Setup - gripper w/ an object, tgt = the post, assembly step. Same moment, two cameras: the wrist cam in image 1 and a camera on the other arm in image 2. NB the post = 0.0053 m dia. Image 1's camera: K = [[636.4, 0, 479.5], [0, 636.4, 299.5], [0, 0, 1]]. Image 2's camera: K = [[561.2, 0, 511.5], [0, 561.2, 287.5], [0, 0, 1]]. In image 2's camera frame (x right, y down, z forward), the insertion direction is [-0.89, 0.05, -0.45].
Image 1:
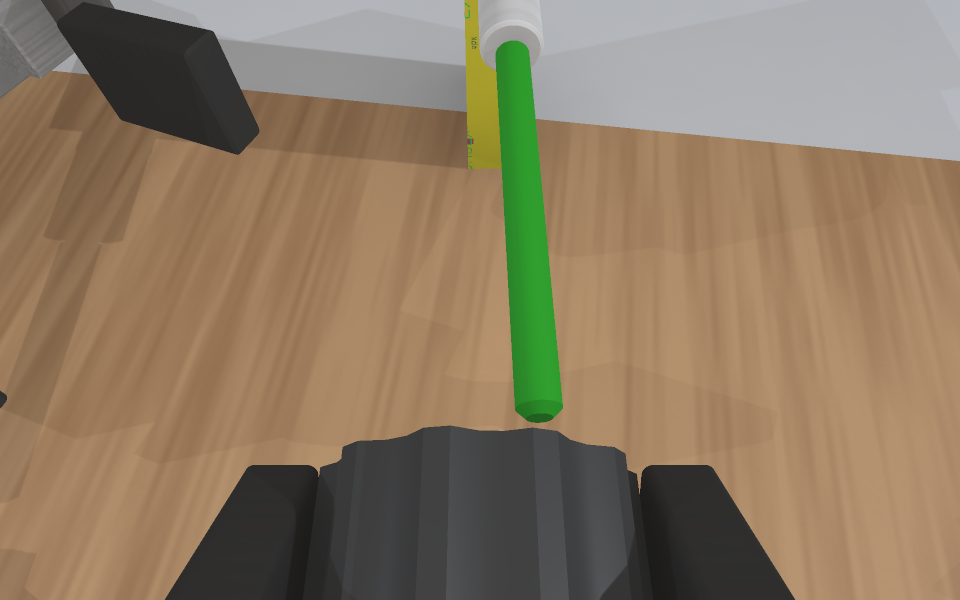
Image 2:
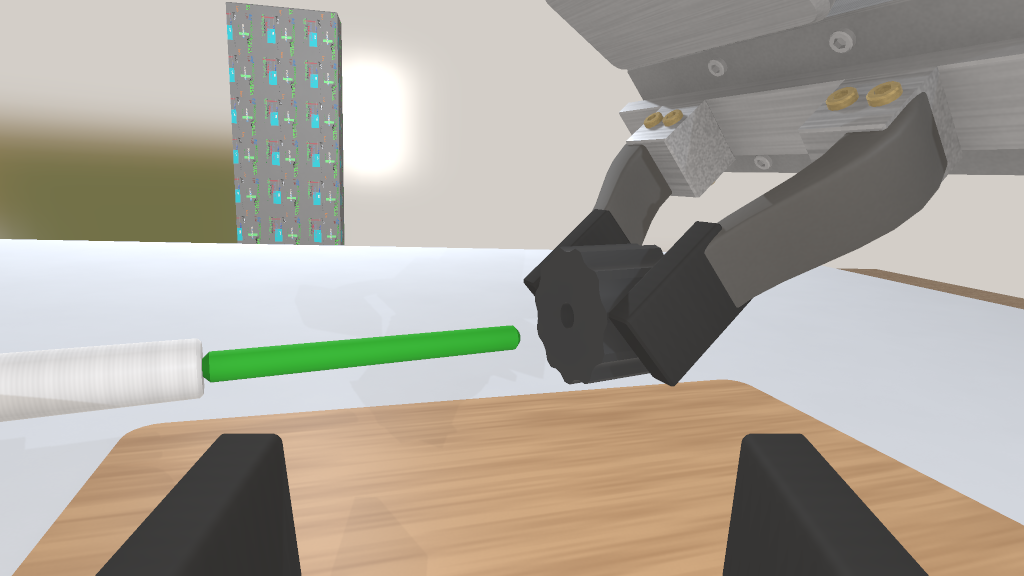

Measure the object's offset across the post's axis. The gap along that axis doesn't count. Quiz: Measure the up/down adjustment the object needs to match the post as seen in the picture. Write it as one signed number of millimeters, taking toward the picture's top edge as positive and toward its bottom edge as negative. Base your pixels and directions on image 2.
-3.5 mm
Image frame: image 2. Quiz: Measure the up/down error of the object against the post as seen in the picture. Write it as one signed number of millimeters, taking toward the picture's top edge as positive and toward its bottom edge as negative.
+3.5 mm
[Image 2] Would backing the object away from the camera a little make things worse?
No
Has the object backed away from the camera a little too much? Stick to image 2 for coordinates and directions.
No
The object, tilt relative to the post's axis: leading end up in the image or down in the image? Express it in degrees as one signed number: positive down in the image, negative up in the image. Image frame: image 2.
1
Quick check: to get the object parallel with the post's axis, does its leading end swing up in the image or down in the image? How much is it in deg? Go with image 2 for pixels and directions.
up, 1 degree
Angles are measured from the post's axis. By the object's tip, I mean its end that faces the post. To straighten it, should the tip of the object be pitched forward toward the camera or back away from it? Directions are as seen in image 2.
The tip should be pitched forward toward the camera.
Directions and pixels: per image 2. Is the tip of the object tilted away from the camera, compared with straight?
Yes
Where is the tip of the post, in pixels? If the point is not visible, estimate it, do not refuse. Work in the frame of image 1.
(539, 418)
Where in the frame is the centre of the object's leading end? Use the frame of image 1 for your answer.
(478, 480)
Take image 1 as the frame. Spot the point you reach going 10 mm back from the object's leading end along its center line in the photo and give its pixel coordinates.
(478, 594)
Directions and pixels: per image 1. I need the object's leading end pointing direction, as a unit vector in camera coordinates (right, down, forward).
[0.00, -0.85, 0.52]
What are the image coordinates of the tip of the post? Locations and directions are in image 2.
(517, 336)
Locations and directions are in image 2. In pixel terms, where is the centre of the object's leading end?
(567, 315)
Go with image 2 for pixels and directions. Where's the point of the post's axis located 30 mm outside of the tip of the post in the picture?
(627, 326)
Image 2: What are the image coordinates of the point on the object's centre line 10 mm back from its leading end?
(606, 311)
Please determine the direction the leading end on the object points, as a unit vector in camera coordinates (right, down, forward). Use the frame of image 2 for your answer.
[-0.90, 0.07, -0.42]
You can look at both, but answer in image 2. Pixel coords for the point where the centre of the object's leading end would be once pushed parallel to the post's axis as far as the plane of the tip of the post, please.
(533, 318)
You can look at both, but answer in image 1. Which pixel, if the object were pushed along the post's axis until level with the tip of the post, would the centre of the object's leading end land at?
(476, 400)
